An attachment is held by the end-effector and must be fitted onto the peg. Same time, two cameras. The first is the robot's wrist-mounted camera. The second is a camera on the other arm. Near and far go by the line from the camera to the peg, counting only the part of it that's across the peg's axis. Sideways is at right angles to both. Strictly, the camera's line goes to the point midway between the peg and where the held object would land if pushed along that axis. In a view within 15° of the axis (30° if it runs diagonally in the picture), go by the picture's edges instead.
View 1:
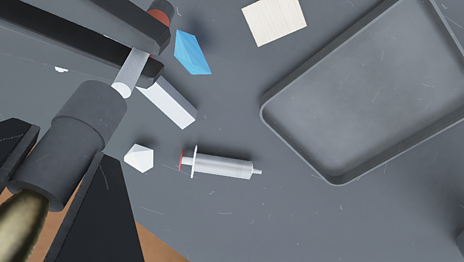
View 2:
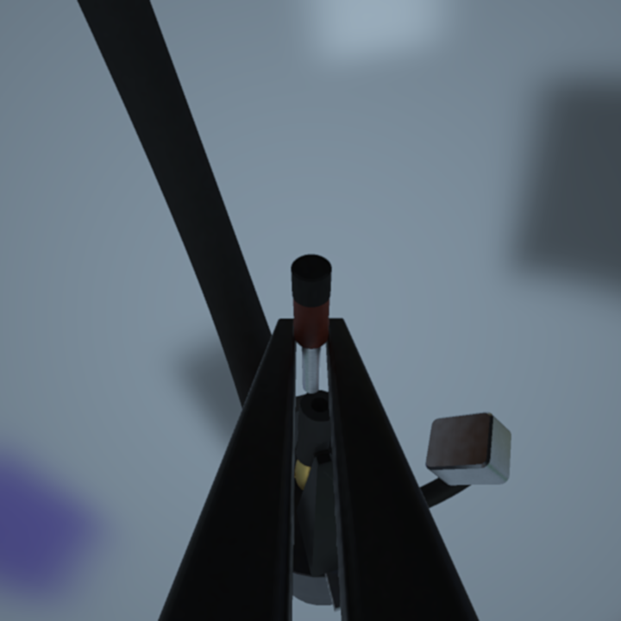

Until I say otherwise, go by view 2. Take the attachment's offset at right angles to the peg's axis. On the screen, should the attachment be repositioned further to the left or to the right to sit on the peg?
It should be repositioned further to the left.
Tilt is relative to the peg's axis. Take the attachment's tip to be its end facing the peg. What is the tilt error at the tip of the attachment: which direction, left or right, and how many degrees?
Right, 5°
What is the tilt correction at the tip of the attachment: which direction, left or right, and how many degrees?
Left, 5°
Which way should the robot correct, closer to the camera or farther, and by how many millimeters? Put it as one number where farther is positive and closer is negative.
+3 mm
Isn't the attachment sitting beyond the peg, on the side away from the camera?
No
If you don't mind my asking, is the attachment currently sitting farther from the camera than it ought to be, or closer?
closer
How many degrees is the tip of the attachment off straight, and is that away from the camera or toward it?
6°, away from the camera
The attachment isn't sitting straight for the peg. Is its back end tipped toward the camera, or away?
Toward
